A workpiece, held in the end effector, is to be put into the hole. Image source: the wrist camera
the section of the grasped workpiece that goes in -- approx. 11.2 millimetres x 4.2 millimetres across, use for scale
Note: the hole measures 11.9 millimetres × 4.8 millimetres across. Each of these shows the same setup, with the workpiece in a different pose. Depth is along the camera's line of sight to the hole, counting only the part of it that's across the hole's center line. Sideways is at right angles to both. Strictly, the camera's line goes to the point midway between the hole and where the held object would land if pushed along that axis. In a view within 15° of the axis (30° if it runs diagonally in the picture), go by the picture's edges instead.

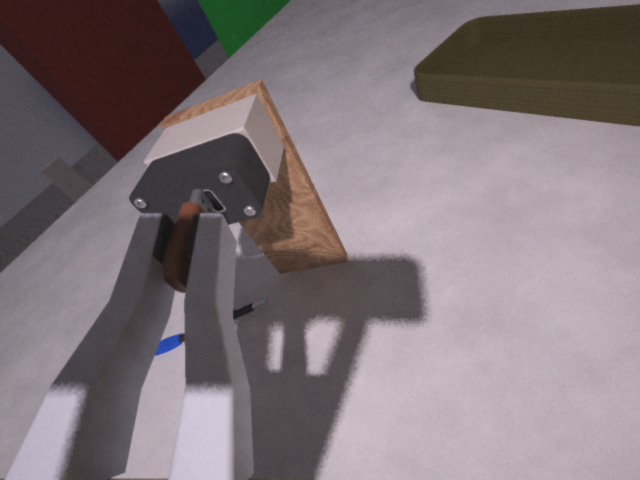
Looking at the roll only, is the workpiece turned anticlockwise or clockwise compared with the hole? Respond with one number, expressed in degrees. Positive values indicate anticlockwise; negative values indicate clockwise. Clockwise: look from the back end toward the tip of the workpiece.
-11
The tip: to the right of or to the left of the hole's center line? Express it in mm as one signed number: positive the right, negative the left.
-3.7
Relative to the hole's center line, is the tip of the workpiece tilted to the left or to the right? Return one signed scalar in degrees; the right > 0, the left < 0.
-4
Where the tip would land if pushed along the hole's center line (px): (209, 185)
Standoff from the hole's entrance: 8.2 mm

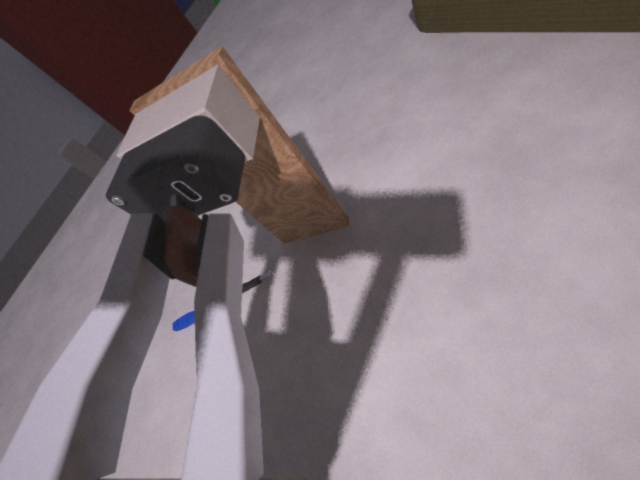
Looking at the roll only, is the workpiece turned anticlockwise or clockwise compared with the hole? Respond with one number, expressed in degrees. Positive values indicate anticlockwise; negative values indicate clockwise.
3
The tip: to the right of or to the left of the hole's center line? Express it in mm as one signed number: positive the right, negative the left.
0.2
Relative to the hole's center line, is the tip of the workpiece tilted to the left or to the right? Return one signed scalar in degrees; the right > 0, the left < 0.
-12
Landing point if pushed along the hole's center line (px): (189, 185)
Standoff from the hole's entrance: 9.3 mm

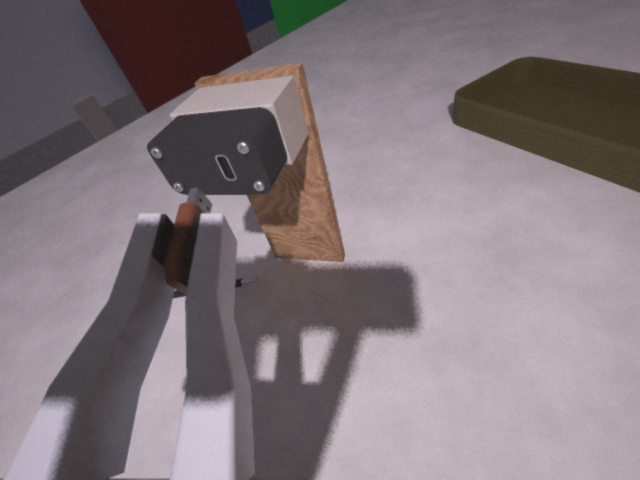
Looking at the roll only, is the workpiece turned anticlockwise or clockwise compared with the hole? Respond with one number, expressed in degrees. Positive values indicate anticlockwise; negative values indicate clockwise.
1
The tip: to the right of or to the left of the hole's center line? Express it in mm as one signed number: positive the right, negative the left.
-1.0
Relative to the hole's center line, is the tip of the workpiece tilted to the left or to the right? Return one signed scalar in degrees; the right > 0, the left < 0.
-17
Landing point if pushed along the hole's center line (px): (225, 164)
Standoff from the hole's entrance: 21.8 mm

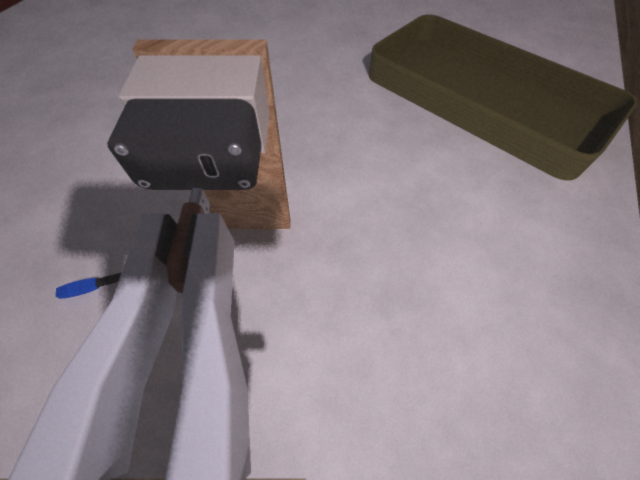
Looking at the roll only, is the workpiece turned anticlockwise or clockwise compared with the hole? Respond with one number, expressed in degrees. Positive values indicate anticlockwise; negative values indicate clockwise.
0
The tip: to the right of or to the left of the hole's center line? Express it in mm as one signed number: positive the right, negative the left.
0.0
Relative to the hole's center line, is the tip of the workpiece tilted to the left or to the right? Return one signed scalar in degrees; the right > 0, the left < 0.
0
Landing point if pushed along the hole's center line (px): (208, 166)
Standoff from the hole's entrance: 16.5 mm

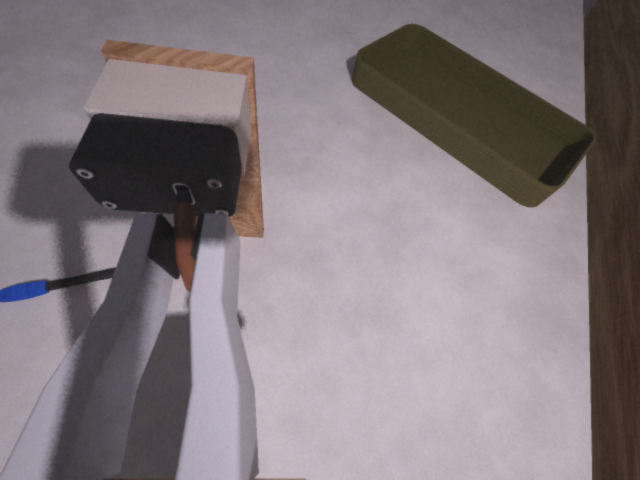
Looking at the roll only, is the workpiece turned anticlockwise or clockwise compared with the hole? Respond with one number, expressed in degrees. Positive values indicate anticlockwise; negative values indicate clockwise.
-3
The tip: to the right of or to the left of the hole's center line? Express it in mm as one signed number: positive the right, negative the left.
0.5
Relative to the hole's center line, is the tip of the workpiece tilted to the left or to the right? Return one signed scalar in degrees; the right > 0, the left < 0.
-12
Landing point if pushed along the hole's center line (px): (184, 197)
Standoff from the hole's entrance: 1.3 mm

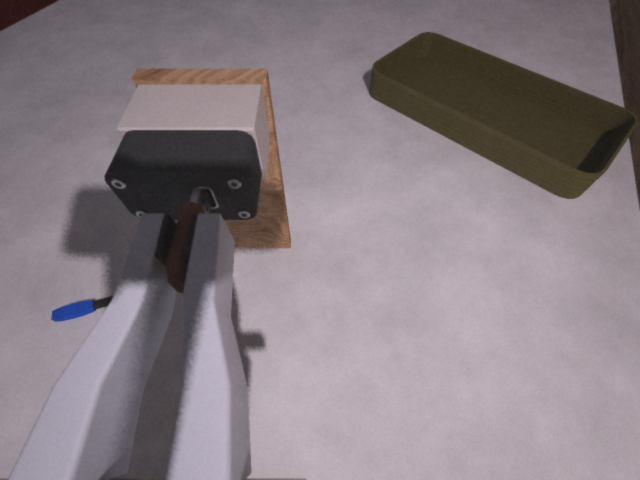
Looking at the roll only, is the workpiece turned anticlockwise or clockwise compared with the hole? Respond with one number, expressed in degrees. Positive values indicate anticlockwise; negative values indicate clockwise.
2
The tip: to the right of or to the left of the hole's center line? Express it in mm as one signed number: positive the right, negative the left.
-2.3
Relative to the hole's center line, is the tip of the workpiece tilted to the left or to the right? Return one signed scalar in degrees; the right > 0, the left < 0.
0
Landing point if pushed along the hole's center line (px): (203, 191)
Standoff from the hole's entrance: 3.4 mm

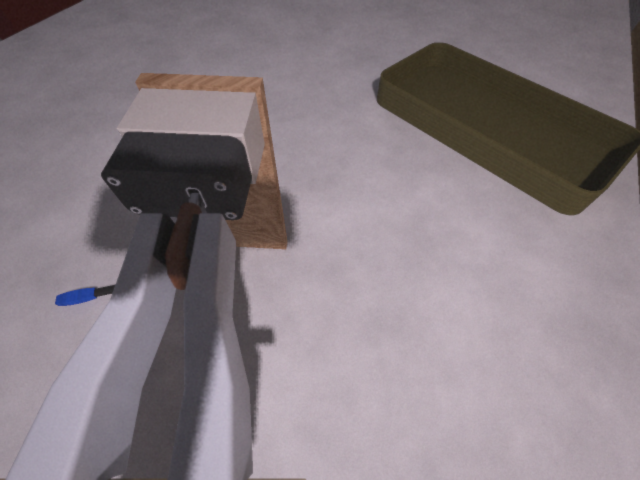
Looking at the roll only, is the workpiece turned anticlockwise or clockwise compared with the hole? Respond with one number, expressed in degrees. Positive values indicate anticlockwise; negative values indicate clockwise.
0
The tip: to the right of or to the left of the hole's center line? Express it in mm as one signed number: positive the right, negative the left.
1.5
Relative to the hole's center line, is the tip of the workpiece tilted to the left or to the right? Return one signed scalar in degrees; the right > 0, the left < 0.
-2
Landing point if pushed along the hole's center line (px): (204, 187)
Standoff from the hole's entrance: 9.1 mm

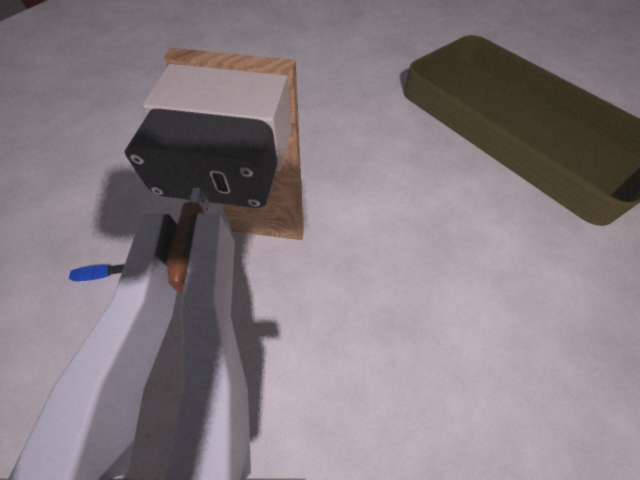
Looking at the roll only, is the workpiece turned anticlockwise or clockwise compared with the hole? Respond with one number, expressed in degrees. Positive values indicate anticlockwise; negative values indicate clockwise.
1
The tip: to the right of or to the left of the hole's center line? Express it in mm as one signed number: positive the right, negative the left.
-4.7
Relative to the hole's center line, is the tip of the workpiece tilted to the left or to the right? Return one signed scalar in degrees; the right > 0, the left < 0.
-7
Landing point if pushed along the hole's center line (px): (210, 175)
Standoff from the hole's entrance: 11.4 mm
